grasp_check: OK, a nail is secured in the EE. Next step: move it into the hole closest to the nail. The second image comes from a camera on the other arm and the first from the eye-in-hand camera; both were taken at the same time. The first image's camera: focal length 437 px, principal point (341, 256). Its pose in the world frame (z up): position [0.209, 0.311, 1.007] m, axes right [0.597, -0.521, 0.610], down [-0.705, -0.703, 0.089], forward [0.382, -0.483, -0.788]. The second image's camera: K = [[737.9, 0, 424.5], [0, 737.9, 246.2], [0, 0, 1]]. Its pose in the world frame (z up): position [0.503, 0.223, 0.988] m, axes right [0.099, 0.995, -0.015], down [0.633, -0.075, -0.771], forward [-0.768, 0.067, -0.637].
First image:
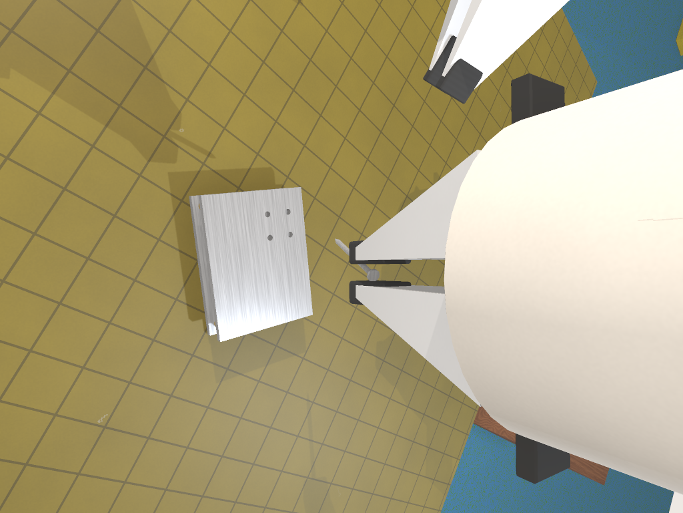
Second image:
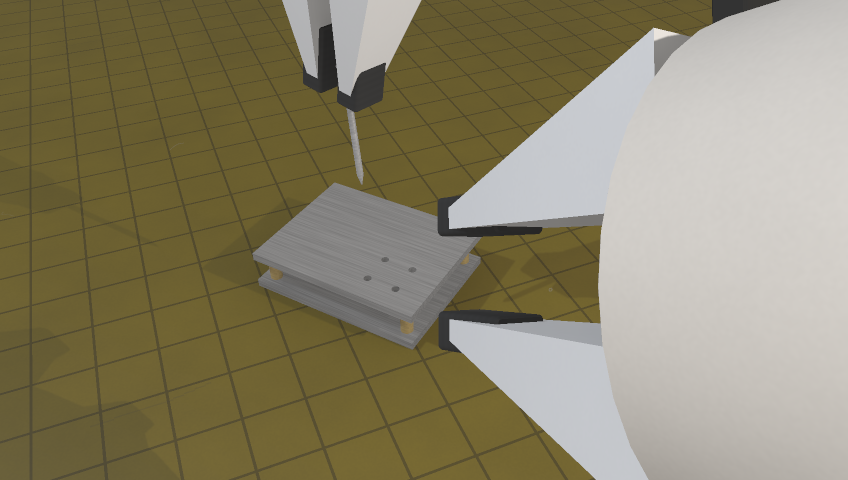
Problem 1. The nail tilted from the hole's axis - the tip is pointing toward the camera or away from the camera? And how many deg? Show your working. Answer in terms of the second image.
If it were straight, the nail would be seen about 56° from end-on
It's seen about 77° from end-on
Its back end leans 77 - 56 = 21° away from the camera, so its tip points toward the camera
Answer: toward, 21°
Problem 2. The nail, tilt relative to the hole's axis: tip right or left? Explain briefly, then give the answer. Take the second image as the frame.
Tip at (361, 184)
20 mm back along its center line: (352, 126)
If it were straight, that would be at (357, 133)
The difference has a component of 4.0 px left
At about 3.03 px/mm, that's 4.0 / 3.03 = 1.3 mm
Its back end leans asin(1.3 / 20) = 4° that way, so its tip points right
Answer: right
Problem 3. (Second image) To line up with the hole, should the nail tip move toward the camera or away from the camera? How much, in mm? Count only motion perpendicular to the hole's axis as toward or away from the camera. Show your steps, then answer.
The second image: tip at (361, 184), hole at (367, 278)
The first image: tip at (335, 239), hole at (290, 234)
Let g be the gap along the axis, d the offset away from the second image's camera, and s the offset to the right in the second image
s ≈ 0.8 mm
In the second image it looks 32.4 mm out along the axis: 0.75 g + 0.67 d = 32.4
In the first image it looks 21.0 mm out along the axis: 0.52 g - 0.56 d - 0.65 s = 21.0
Solving: g = 42.4 mm, d = 0.9 mm
Answer: toward, 0.9 mm
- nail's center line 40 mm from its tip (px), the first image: (373, 275)
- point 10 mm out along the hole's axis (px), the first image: (300, 235)
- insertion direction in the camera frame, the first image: [-0.61, -0.09, 0.79]
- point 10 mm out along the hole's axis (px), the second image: (365, 258)
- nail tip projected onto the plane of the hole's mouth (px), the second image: (369, 276)
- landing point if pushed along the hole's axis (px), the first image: (288, 234)
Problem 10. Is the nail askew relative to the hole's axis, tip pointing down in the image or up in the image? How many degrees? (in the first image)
up, 19°
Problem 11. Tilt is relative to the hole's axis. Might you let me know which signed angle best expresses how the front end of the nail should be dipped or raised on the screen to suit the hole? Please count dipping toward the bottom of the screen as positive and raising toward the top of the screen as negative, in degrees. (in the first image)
+19°
